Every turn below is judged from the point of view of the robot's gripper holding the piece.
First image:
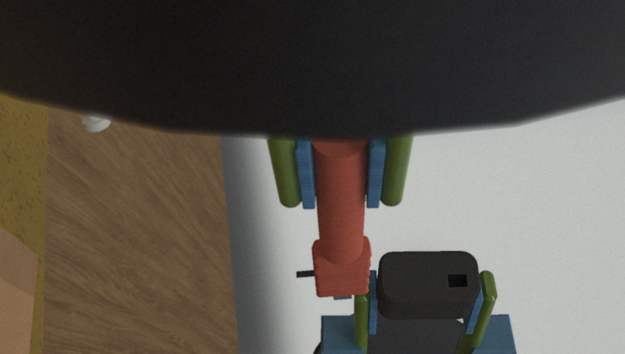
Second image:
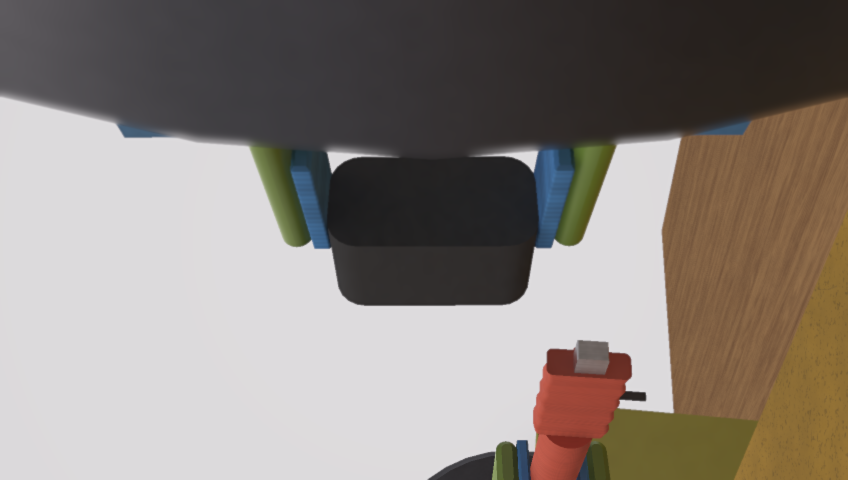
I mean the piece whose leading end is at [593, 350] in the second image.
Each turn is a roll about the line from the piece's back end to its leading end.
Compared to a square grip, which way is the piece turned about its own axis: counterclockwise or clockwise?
counterclockwise
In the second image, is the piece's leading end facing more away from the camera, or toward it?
toward
